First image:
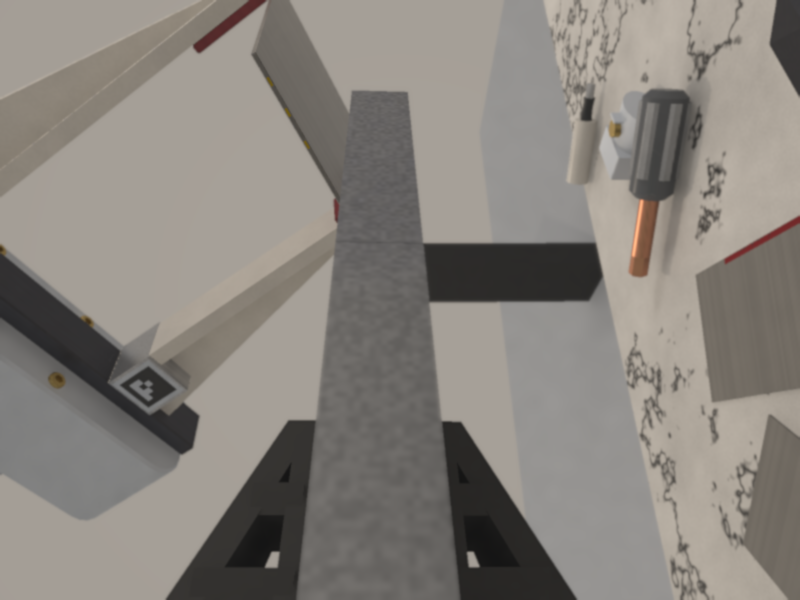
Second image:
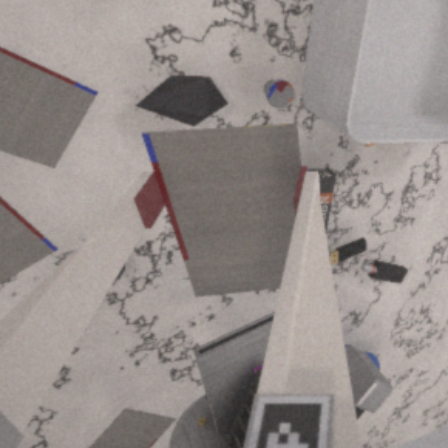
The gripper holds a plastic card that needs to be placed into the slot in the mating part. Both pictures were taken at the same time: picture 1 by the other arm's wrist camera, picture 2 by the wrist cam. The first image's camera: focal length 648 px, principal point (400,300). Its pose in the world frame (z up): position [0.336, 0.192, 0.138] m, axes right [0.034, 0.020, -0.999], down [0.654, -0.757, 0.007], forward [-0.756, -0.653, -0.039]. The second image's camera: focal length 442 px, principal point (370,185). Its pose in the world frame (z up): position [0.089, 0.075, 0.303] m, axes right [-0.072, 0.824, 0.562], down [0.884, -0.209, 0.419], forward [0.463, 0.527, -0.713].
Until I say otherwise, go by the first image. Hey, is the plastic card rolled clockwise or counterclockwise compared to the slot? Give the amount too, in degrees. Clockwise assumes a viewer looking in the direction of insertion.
clockwise, 27 degrees
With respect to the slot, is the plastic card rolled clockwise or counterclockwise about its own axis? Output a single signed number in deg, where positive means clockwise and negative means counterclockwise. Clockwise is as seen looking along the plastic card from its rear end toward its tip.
27
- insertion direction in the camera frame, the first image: [0.02, 0.59, -0.81]
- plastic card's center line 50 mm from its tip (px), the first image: (327,108)
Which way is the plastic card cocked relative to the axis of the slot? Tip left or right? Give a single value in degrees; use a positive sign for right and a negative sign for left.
5
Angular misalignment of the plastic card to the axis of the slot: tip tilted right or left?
right
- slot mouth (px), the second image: (254,325)
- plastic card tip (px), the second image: (255,290)
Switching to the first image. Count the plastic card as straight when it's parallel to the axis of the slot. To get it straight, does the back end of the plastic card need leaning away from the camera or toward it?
Toward the camera
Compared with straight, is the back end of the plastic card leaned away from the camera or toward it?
Away from the camera
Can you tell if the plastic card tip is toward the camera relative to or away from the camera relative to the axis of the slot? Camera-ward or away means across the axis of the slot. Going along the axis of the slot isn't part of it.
toward
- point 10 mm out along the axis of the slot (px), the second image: (251,311)
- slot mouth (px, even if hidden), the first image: (376,291)
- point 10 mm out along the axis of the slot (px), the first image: (376,255)
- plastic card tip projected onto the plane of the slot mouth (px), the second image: (263,334)
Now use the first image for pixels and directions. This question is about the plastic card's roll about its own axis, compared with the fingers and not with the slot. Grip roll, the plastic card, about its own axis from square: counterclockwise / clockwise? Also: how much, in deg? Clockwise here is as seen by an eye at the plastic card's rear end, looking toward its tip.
counterclockwise, 8 degrees
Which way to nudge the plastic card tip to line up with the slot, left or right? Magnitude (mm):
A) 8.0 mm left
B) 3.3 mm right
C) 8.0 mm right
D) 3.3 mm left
C
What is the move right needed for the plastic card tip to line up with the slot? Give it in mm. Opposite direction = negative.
8.0
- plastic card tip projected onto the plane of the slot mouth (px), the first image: (322,282)
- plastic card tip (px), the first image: (333,191)
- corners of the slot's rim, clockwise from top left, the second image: (198,349), (301,301), (303,304), (200,353)
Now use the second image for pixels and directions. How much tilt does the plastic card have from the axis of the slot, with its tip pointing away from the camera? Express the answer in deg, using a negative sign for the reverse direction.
6
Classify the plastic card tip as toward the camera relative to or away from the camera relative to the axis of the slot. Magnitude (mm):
toward, 7.2 mm
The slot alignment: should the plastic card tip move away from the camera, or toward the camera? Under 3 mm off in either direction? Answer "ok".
away
